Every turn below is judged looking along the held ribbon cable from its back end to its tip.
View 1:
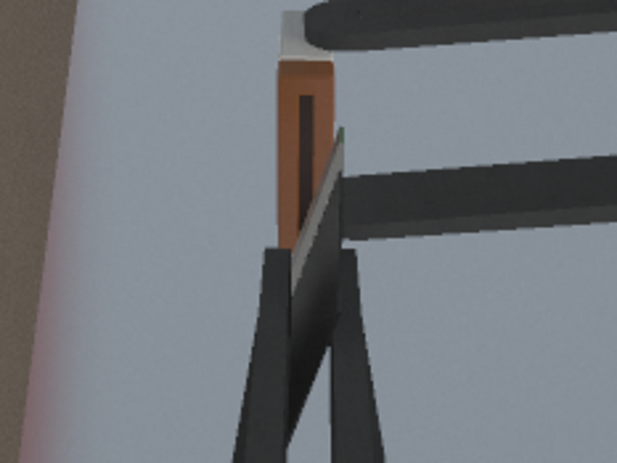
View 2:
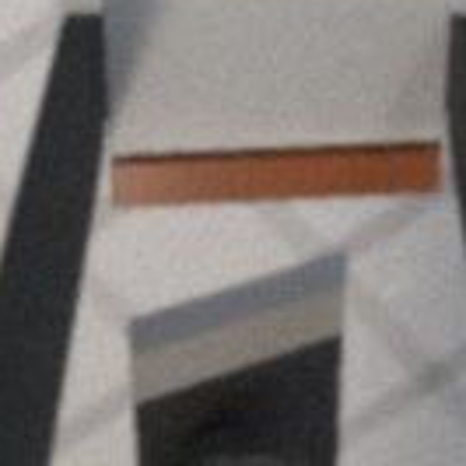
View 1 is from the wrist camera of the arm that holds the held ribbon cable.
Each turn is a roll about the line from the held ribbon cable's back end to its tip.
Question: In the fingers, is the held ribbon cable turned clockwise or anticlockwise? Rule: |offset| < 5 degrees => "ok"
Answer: clockwise
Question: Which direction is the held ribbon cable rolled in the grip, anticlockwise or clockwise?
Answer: clockwise
